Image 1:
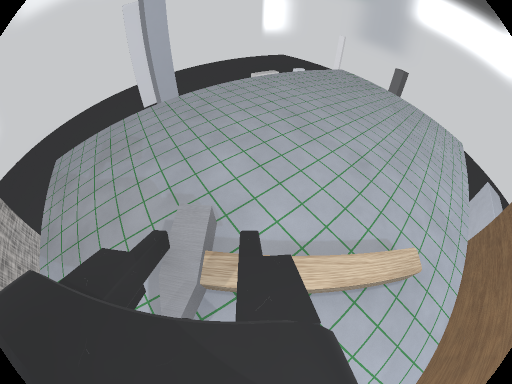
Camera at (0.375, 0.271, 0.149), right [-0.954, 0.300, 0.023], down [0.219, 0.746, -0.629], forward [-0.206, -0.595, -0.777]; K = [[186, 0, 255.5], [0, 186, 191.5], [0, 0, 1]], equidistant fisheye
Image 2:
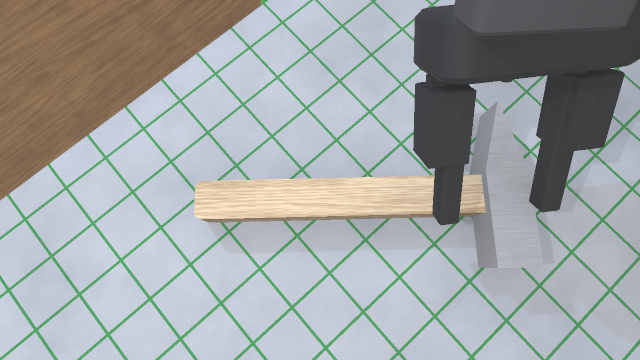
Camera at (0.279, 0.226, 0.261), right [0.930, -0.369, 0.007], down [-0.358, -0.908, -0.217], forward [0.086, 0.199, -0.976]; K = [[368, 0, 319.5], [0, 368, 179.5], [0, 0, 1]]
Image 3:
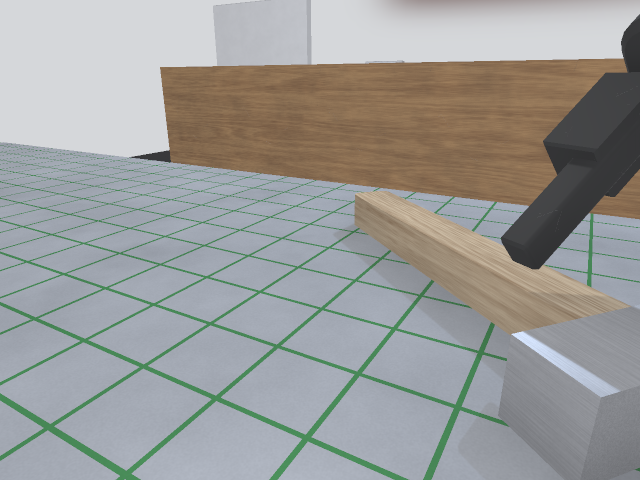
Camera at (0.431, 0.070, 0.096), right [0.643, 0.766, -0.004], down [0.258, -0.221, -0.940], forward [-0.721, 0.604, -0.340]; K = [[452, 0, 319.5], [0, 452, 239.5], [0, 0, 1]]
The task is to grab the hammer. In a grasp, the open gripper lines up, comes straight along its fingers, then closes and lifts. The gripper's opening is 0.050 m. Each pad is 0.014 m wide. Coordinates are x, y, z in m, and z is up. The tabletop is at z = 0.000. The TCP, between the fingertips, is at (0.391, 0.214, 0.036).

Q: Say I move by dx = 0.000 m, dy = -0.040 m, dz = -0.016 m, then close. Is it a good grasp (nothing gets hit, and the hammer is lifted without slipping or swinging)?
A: No

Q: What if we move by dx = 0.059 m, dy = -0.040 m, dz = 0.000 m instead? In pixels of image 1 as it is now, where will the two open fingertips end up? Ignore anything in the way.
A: (110, 210) and (156, 210)

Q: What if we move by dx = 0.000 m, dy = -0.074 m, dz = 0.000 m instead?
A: (168, 168) and (219, 165)

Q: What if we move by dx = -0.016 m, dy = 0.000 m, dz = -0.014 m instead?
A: (196, 242) and (262, 241)
